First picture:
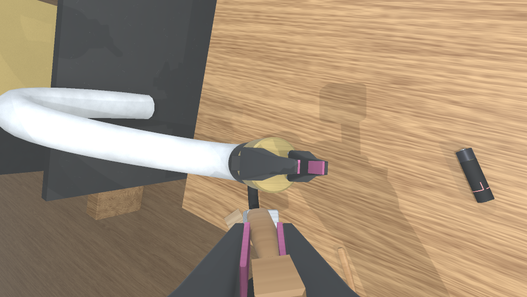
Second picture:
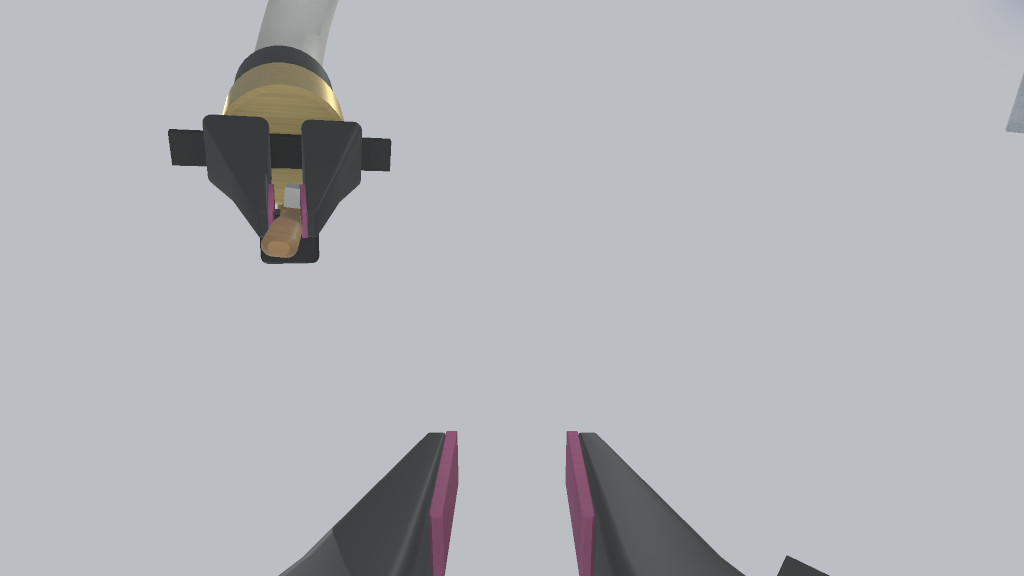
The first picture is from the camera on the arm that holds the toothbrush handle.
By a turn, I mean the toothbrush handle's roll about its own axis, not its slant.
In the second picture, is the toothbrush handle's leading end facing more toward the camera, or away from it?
Toward
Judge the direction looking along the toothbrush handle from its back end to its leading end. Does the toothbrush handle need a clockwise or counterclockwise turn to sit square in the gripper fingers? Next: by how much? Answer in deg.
Clockwise, 6 deg
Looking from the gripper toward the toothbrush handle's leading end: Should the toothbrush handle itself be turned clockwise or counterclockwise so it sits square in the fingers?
Clockwise
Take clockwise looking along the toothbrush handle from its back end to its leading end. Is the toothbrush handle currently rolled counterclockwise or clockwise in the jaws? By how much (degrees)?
Counterclockwise, 6 deg
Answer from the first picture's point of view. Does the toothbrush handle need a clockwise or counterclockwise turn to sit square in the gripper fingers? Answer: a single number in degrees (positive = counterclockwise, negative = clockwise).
-6
